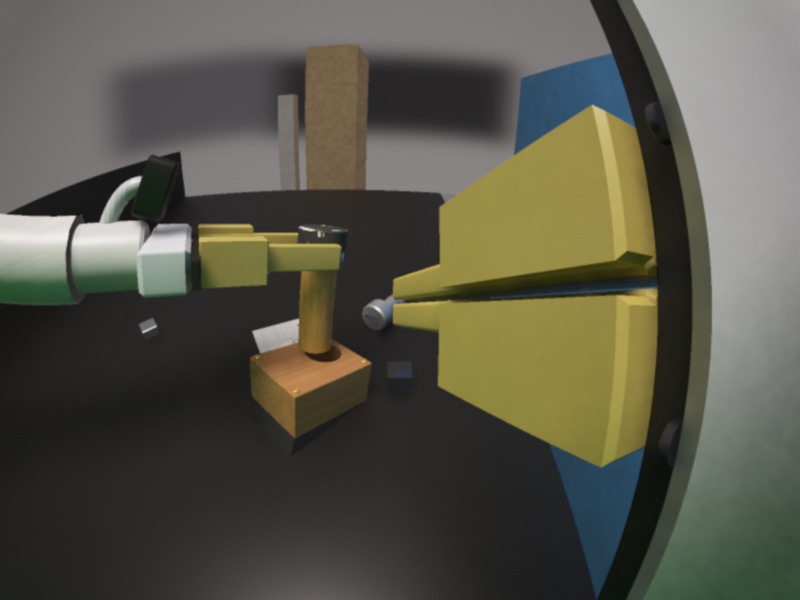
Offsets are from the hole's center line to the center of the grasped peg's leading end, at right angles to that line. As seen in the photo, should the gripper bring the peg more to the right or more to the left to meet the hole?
It should bring it more to the right.

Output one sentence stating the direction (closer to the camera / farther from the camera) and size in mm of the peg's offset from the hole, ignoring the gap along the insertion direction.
The peg is 3.8 mm closer to the camera.

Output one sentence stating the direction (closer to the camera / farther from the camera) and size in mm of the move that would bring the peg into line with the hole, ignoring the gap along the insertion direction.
Move it 3.8 mm farther from the camera.

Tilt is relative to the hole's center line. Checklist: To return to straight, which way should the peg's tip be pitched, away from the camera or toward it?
The tip should be pitched 2° away from the camera.

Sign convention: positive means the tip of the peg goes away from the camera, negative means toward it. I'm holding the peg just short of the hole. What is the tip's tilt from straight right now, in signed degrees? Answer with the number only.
-2
